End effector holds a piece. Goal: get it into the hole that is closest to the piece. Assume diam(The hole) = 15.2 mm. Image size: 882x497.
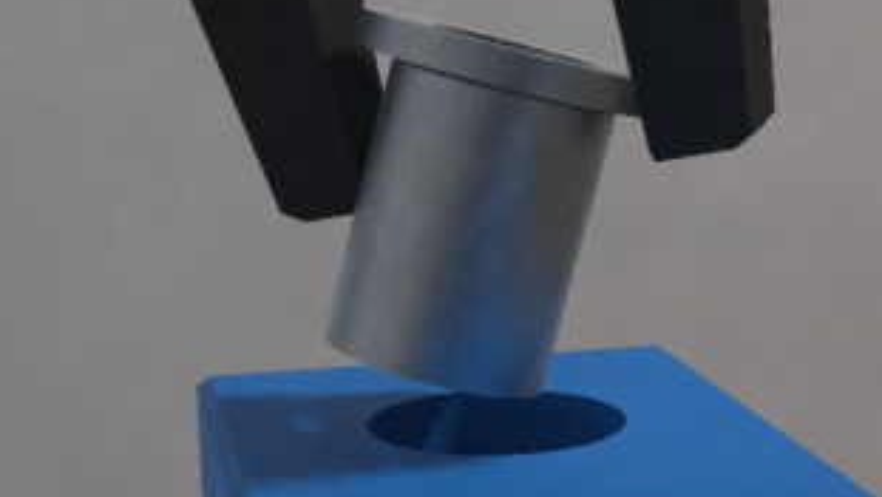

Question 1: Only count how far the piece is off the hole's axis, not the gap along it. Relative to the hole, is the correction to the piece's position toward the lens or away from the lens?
Toward the lens

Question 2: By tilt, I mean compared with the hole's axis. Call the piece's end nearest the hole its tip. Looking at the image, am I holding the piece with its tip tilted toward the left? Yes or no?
Yes

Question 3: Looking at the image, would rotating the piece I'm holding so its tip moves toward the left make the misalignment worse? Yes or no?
Yes

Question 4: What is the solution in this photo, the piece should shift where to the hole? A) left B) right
B

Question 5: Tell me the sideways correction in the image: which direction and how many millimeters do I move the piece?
Right, 3.6 mm

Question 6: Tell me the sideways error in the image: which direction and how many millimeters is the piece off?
Left, 3.6 mm
